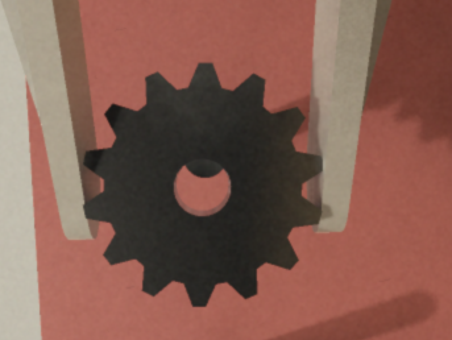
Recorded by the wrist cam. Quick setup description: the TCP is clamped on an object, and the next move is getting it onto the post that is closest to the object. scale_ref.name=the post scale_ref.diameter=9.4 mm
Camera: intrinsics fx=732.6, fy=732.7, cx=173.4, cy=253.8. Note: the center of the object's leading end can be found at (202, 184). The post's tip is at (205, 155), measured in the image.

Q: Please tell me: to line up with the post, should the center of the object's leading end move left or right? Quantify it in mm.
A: right, 0.5 mm
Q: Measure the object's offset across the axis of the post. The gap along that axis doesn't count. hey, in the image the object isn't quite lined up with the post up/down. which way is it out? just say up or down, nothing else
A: down
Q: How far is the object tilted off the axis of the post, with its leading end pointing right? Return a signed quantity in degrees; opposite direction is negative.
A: 0
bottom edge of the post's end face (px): (205, 178)
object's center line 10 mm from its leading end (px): (202, 186)
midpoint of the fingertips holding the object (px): (203, 224)
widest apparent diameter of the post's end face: 45 px
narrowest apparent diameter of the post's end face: 44 px
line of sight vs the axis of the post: 0°
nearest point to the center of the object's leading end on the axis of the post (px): (205, 155)
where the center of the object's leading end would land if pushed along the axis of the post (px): (202, 182)
